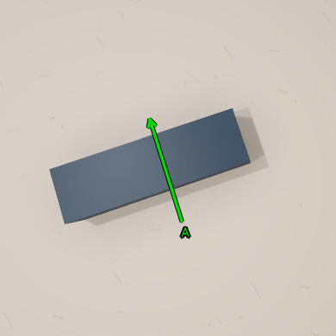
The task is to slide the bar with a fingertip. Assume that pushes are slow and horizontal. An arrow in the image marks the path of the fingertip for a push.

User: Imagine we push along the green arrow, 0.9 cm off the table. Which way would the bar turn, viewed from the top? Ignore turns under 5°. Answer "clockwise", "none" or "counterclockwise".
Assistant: counterclockwise
